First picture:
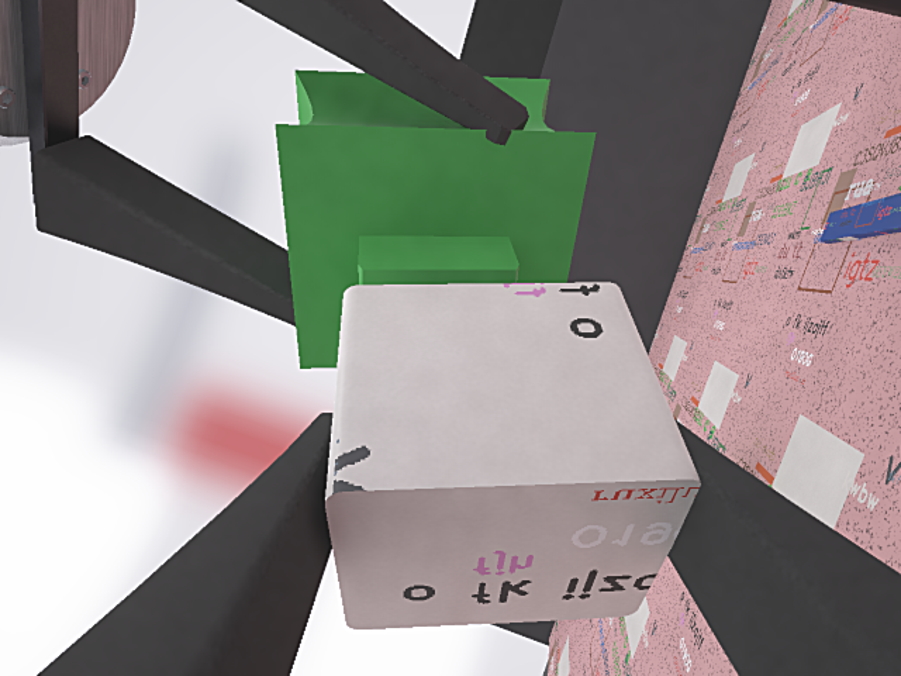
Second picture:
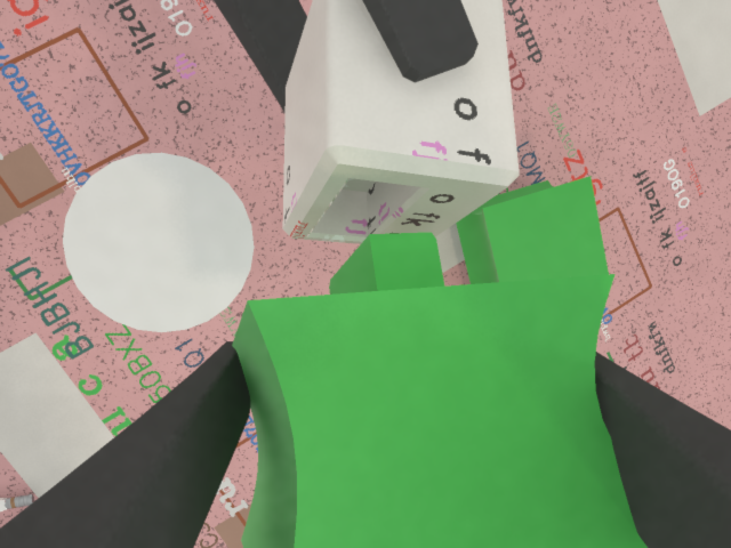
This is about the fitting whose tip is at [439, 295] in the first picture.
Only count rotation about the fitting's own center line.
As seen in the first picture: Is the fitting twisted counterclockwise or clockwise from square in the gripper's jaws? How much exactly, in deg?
Counterclockwise, 17°

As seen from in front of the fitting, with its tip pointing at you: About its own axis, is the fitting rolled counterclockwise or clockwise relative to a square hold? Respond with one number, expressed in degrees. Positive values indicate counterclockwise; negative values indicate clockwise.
17
